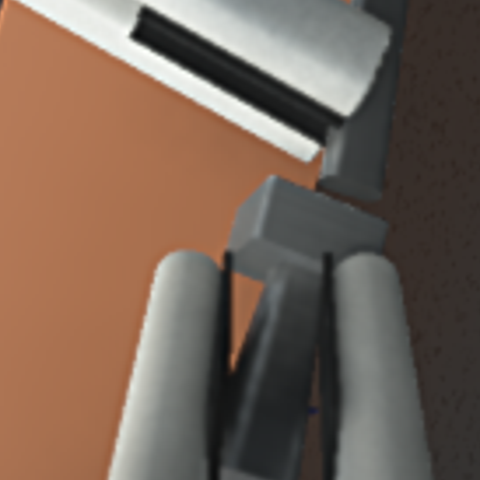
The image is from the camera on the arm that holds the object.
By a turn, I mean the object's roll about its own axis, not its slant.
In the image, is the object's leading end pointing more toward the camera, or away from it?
Away
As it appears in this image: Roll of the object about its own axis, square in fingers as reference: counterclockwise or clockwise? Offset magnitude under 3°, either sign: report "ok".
Clockwise
